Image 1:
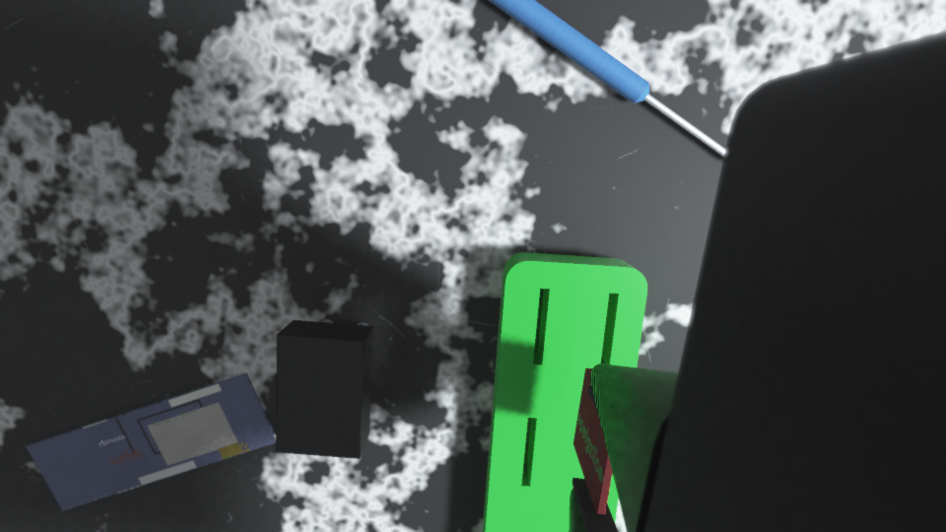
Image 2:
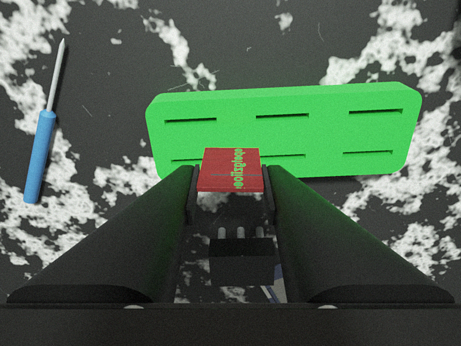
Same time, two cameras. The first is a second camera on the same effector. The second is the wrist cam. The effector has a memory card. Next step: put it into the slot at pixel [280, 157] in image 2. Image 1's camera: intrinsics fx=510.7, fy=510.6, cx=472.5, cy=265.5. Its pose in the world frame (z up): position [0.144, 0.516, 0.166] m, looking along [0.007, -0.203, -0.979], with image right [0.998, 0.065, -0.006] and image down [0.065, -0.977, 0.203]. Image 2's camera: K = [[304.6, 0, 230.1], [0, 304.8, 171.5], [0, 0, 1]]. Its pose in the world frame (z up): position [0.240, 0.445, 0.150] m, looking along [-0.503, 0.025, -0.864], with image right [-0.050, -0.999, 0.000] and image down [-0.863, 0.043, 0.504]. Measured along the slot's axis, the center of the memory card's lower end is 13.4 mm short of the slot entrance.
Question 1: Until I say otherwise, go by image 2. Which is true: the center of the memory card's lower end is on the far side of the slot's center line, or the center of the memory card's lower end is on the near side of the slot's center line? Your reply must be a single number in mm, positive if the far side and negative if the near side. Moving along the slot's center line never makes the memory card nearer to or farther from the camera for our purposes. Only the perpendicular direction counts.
-15.6

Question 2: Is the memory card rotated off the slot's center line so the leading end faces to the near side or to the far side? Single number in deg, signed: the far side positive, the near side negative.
-0.5

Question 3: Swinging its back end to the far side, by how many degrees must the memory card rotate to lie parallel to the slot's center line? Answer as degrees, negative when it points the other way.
-0.5

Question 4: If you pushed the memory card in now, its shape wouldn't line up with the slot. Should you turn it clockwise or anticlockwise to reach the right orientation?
Turn it anticlockwise.

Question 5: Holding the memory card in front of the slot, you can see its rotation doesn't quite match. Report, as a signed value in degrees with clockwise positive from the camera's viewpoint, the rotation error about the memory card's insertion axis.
+2.9 degrees

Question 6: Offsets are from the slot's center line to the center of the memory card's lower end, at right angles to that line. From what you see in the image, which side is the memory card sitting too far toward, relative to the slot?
The left

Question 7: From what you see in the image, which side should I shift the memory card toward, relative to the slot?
The right
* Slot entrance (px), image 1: (529, 452)
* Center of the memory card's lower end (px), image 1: (582, 406)
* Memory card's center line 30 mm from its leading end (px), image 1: (607, 463)
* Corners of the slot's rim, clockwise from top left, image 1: (527, 417), (537, 418), (530, 486), (521, 485)
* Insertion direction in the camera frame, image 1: [0.01, -0.20, 0.98]
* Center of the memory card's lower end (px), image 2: (231, 149)
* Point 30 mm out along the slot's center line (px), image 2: (291, 190)
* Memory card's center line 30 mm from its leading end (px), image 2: (230, 186)
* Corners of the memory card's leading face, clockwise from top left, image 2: (204, 147), (258, 147), (258, 151), (205, 151)
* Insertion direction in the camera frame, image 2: [0.00, -0.50, 0.86]
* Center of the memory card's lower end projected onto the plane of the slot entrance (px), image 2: (231, 137)
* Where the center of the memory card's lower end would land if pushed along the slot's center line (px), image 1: (573, 386)
